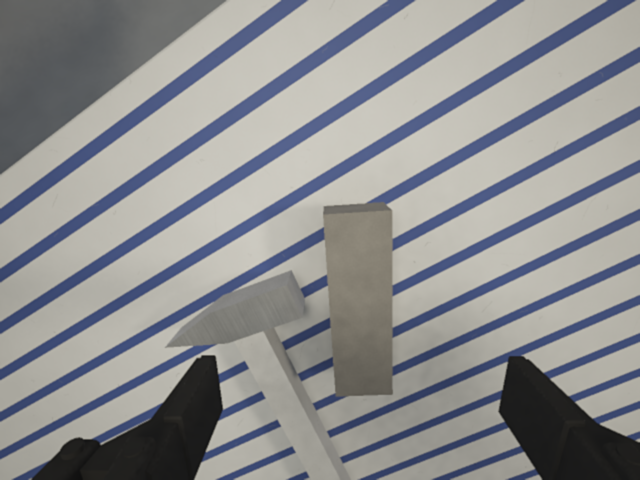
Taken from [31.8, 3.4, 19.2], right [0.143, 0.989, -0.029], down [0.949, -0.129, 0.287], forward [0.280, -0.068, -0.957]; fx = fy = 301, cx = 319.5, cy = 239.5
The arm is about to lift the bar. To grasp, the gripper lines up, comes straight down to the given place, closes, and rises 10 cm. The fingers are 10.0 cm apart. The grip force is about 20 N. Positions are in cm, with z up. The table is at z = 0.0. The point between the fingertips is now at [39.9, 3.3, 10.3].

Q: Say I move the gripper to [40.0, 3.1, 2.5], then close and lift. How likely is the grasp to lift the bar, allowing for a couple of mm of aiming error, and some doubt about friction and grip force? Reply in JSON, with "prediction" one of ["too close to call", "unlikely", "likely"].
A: {"prediction": "too close to call"}

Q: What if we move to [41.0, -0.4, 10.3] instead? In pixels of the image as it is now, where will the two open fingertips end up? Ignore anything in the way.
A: [131, 416] and [395, 419]

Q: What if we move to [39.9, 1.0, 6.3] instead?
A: [203, 326] and [406, 326]

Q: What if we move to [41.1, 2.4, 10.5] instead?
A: [203, 416] and [477, 418]

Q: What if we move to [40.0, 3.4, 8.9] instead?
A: [235, 358] and [483, 359]

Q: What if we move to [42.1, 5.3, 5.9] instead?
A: [296, 349] and [492, 350]

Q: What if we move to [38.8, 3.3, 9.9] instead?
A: [217, 349] and [496, 350]

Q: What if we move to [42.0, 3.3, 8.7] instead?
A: [244, 396] and [480, 398]

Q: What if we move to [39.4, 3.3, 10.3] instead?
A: [216, 370] and [502, 372]
